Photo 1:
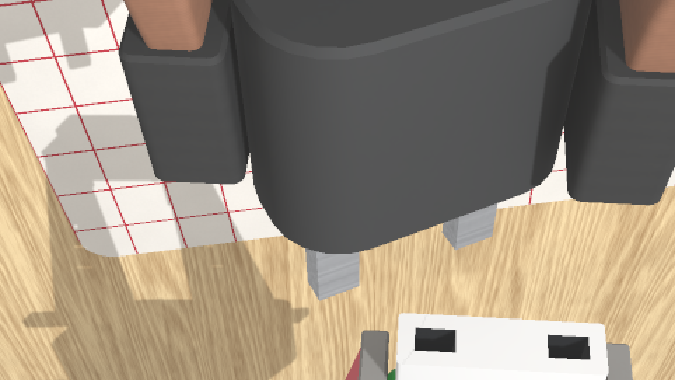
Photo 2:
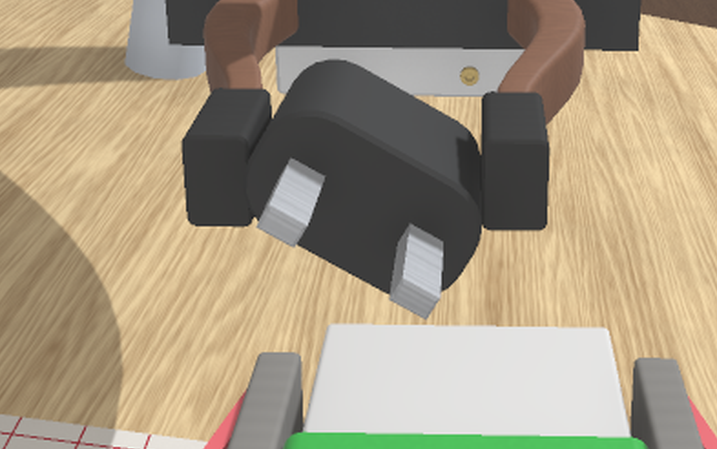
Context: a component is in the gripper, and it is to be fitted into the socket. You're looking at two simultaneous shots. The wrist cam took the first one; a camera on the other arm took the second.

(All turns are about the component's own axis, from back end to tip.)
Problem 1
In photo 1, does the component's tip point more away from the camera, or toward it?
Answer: away
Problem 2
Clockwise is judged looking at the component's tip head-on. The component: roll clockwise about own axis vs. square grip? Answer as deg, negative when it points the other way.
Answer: 30
